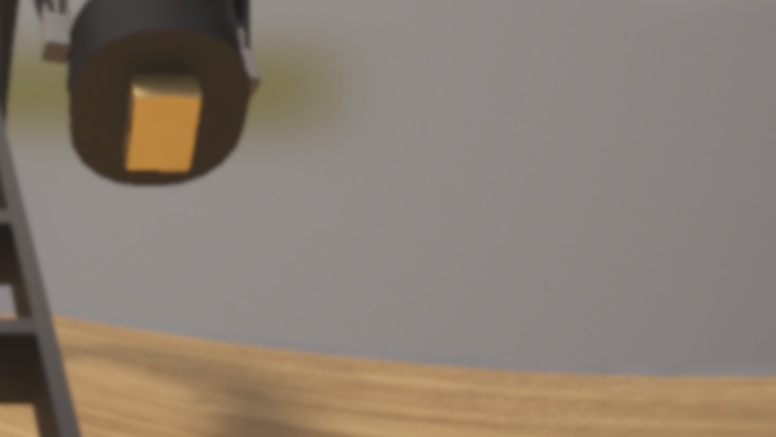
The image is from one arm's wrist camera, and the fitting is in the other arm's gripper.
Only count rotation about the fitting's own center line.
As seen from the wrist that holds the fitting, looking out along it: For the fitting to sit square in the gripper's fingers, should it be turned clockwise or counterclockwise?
counterclockwise
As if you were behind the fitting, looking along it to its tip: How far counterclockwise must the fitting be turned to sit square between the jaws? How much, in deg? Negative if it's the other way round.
12
